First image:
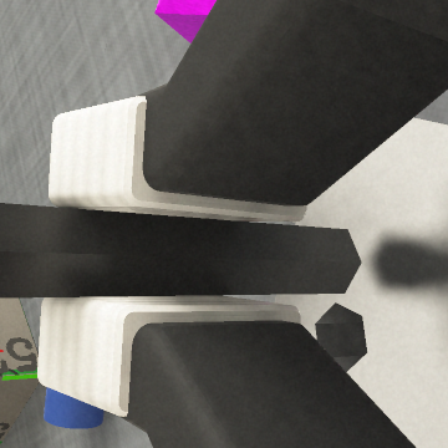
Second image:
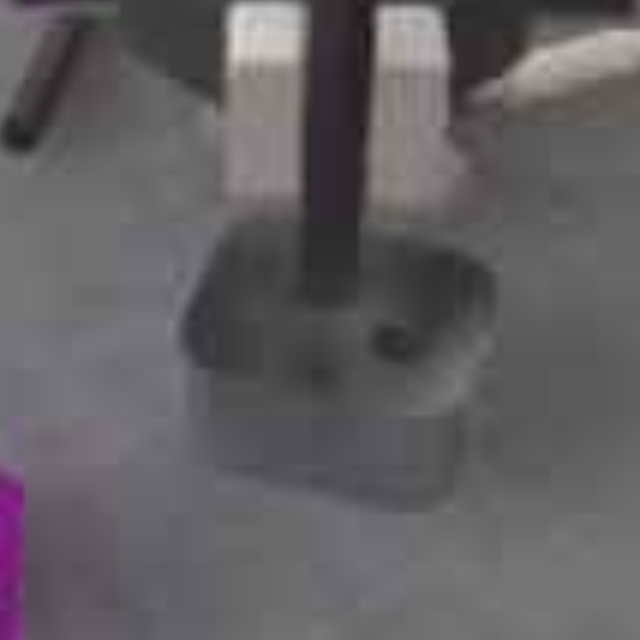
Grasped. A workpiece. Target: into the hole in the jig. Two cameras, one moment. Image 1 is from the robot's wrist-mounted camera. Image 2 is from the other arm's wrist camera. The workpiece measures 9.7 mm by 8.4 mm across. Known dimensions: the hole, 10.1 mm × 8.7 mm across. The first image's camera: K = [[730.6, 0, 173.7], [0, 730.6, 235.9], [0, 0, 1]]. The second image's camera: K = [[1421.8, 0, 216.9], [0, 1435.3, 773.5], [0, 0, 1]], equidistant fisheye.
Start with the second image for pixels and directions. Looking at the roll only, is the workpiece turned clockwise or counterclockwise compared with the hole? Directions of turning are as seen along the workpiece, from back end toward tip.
Counterclockwise
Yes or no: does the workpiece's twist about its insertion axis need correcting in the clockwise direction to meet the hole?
Yes
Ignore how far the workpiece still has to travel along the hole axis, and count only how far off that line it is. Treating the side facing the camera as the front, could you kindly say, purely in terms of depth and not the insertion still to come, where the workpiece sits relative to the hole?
Behind it
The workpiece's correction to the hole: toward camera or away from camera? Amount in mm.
Toward camera, 2.5 mm.
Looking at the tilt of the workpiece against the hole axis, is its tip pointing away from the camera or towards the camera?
Towards
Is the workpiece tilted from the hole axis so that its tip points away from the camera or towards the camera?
Towards
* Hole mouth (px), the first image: [340, 337]
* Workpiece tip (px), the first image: [331, 260]
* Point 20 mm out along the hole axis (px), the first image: [235, 342]
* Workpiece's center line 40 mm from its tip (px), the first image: [71, 252]
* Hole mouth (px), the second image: [397, 342]
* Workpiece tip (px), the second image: [325, 289]
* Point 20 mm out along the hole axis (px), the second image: [408, 240]
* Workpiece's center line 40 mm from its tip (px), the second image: [340, 56]
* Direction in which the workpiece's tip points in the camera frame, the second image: [0.01, 0.50, 0.87]
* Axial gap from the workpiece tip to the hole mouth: 6.9 mm
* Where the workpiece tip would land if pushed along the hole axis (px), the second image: [323, 323]
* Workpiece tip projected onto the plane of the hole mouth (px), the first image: [364, 262]
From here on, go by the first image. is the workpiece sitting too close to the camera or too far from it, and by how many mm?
too close to the camera, 4.5 mm
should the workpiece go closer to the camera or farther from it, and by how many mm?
farther from the camera, 4.5 mm
